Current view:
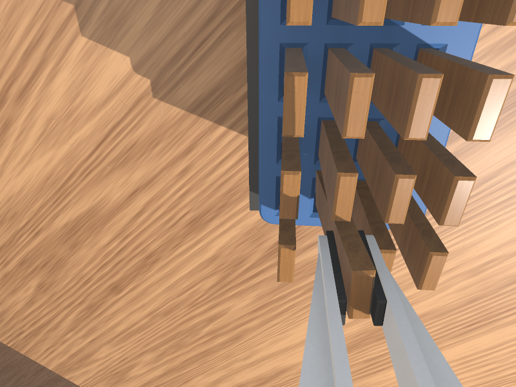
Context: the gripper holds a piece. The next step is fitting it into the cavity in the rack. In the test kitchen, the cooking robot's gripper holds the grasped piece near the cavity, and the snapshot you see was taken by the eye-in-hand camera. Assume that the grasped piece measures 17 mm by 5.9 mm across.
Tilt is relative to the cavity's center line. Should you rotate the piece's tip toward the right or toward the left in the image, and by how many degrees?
Toward the right, 4°
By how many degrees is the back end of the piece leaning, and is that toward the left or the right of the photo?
4°, toward the right.
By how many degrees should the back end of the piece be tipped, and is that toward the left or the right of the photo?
4°, toward the left.
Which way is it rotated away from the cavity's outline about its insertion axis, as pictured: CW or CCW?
CCW
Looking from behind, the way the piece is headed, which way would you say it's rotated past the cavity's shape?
Counterclockwise.
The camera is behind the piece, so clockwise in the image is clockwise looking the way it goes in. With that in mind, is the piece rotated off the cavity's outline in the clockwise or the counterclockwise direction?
It's rotated off in the counterclockwise direction.
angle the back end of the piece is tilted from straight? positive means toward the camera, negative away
+2°
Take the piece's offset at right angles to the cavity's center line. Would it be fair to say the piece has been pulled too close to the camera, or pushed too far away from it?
pulled
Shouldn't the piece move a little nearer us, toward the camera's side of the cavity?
No
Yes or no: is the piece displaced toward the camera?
Yes
